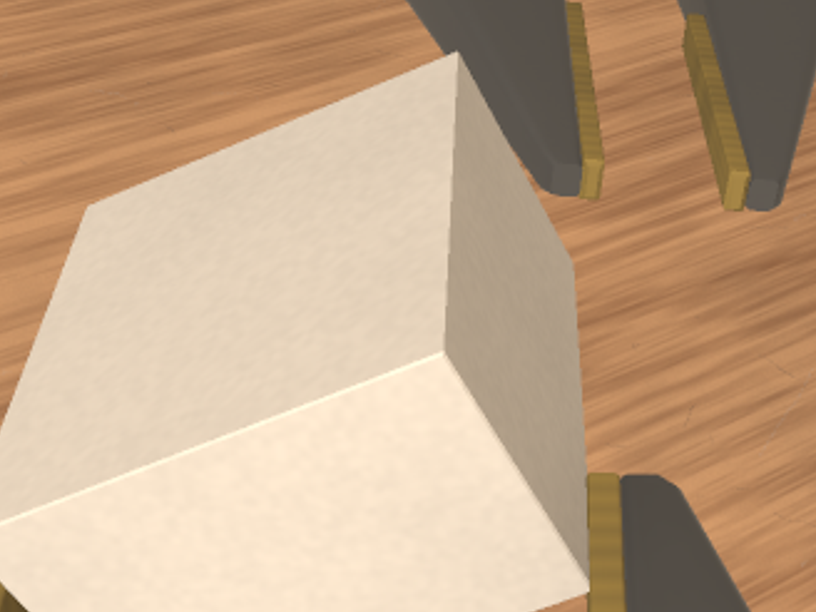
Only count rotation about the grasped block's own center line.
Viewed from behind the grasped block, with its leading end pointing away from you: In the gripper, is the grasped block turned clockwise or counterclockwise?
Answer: counterclockwise

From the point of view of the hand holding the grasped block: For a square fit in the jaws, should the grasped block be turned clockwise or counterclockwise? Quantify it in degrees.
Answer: clockwise, 26°

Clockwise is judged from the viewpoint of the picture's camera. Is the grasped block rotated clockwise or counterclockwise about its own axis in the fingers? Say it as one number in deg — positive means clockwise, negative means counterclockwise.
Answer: -26

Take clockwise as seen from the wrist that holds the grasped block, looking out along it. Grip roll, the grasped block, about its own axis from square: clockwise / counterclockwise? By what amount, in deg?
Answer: counterclockwise, 26°
